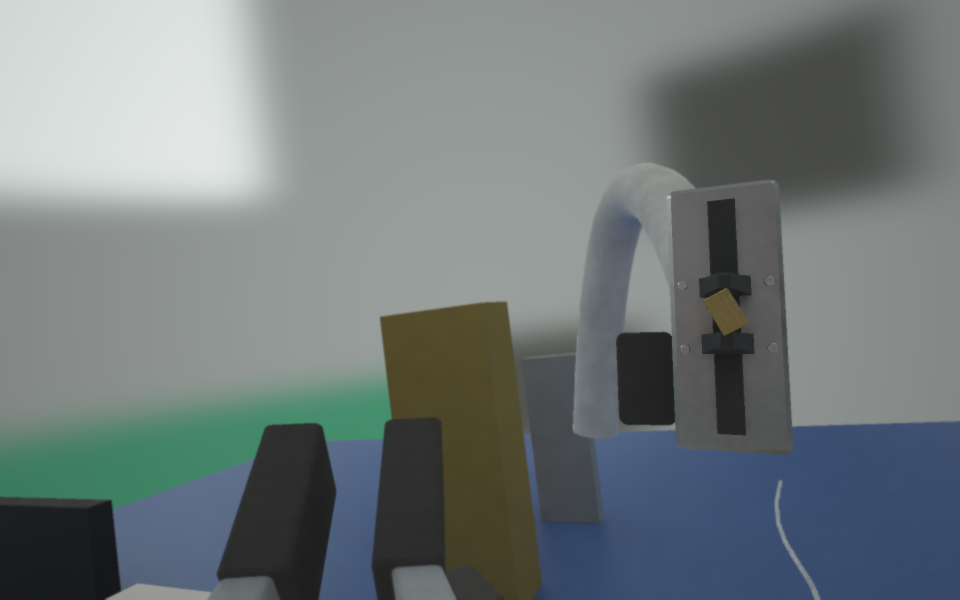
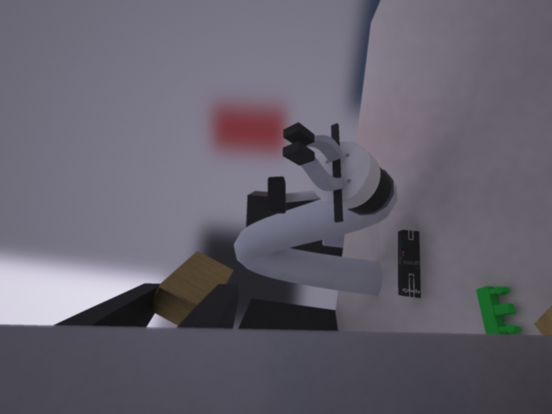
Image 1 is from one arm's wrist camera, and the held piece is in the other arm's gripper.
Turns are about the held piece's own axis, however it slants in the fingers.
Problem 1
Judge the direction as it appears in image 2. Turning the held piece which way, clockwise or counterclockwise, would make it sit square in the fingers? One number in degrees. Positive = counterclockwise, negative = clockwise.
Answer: 27.2
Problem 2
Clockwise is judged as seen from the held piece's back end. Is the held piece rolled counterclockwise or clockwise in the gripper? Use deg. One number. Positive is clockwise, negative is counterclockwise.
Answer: 27.2
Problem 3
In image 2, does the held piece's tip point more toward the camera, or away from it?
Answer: Away
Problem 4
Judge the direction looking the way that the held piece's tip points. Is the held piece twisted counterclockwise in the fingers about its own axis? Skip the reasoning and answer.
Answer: No
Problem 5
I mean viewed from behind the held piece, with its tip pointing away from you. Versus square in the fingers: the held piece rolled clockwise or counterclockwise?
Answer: Clockwise
